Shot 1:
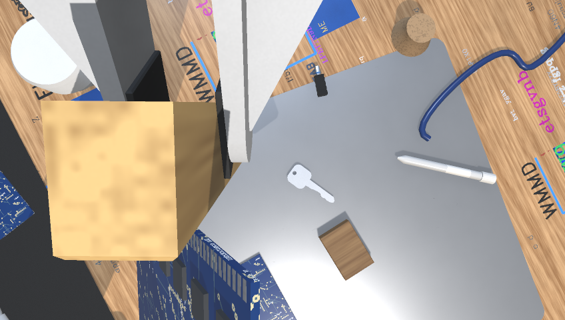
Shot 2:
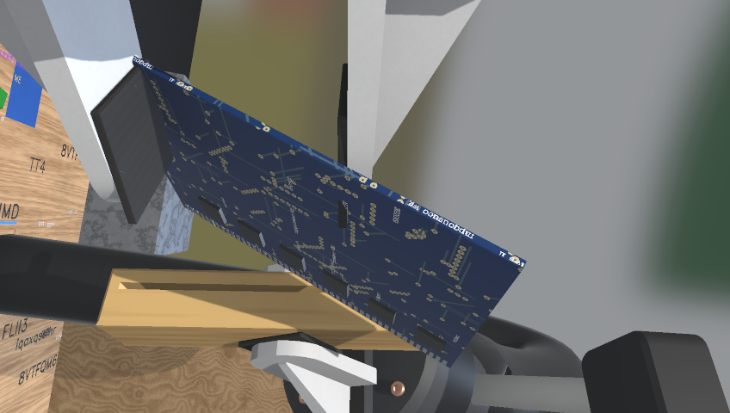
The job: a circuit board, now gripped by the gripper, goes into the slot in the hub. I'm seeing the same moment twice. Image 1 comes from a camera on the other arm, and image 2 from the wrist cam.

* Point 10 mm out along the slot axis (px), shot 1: (186, 221)
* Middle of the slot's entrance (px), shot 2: (278, 288)
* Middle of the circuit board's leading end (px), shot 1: (170, 207)
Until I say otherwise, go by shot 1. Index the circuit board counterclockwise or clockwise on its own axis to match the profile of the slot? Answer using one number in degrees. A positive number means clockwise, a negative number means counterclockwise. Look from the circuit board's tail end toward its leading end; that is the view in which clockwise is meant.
-31.0
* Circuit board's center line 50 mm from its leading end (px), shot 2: (289, 187)
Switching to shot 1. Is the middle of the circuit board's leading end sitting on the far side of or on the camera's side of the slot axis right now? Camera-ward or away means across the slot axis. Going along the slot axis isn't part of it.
Camera's side
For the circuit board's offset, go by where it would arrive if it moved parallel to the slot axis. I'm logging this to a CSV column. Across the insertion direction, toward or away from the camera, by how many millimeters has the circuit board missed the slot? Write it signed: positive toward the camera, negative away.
8.1
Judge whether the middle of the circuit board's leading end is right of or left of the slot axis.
Left
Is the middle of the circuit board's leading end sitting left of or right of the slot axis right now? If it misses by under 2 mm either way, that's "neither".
Left
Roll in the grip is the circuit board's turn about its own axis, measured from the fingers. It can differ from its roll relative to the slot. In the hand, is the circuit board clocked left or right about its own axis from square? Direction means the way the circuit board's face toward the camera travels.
Right
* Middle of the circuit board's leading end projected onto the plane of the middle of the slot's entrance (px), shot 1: (169, 193)
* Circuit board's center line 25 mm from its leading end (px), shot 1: (173, 299)
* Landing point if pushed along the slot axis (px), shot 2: (308, 283)
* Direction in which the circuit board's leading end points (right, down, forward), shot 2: [-0.02, 0.51, 0.86]
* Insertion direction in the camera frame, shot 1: [0.01, -0.99, -0.15]
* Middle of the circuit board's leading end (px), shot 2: (308, 279)
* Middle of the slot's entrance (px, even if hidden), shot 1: (185, 186)
